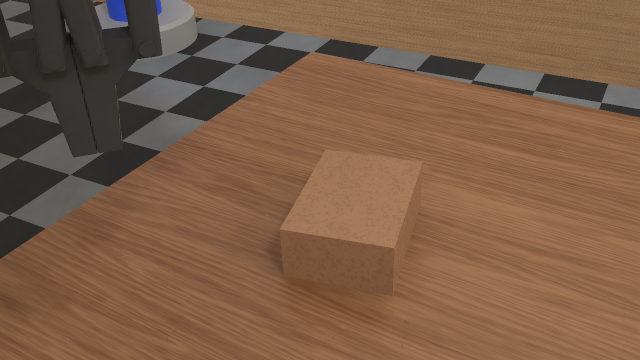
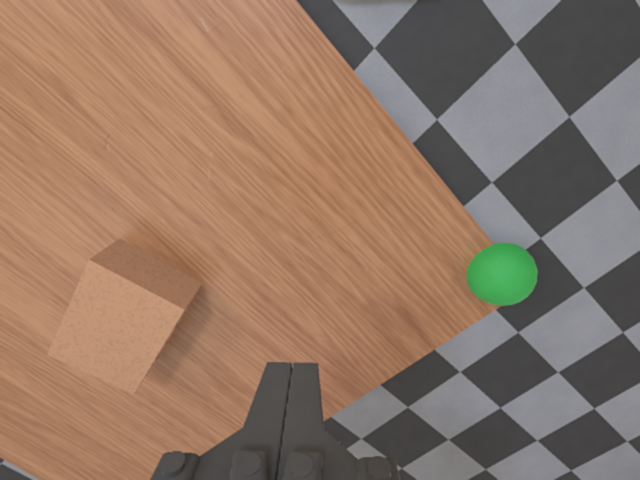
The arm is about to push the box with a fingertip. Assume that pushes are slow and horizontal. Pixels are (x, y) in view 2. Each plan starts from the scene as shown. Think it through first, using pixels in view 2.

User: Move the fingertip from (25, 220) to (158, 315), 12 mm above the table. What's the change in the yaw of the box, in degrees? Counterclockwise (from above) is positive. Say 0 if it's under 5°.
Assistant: Center of mass: (126, 318)
Looking along the push, its line passes 13 mm left of the center of mass.
Pushing on the left turns it clockwise.
Answer: -50

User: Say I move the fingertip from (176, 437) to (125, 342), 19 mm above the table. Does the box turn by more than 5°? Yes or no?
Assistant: Center of mass: (126, 318)
Looking along the push, its line passes 2 mm left of the center of mass.
The fingertip meets that side 44° from head-on, so it slides along it, and the force ends up left of the center of mass.
That turns it clockwise.
Answer: Yes

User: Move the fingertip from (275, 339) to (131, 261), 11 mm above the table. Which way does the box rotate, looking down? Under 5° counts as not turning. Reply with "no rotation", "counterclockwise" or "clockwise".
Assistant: Center of mass: (126, 318)
Looking along the push, its line passes 31 mm right of the center of mass.
Pushing on the right turns it counterclockwise.
Answer: counterclockwise
